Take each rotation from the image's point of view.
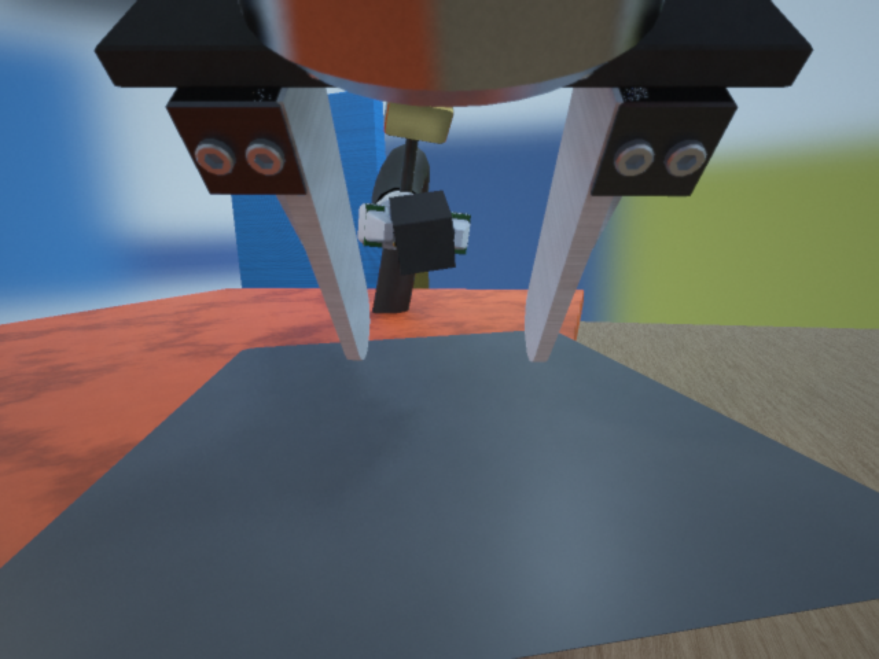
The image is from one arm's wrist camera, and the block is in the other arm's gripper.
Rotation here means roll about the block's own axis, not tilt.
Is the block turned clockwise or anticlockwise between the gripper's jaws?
anticlockwise
